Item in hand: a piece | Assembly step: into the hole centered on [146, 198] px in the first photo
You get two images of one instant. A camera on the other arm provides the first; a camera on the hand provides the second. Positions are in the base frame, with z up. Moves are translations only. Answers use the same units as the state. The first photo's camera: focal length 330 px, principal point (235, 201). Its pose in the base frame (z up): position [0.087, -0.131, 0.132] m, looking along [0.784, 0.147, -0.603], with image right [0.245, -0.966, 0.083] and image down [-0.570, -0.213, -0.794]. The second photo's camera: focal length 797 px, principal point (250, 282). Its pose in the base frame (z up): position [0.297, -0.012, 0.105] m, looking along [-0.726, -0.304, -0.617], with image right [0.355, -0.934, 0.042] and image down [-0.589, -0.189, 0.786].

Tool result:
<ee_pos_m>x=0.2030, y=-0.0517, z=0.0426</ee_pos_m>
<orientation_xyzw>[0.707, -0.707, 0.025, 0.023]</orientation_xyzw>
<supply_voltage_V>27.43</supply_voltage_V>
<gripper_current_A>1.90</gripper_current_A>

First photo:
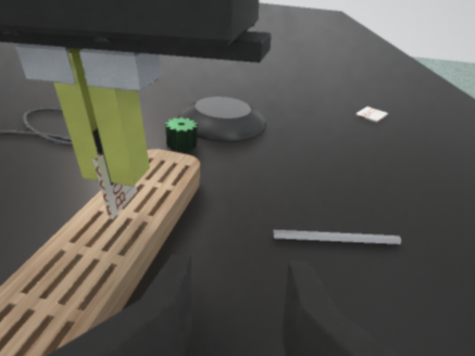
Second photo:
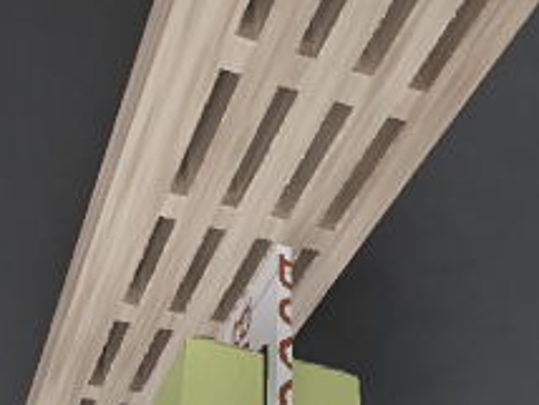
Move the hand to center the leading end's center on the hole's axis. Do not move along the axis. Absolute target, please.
x=0.2226, y=-0.0534, z=0.0426
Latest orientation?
[0.707, -0.707, 0.025, 0.023]
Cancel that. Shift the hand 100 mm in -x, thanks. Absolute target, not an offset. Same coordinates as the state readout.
x=0.1030, y=-0.0517, z=0.0426
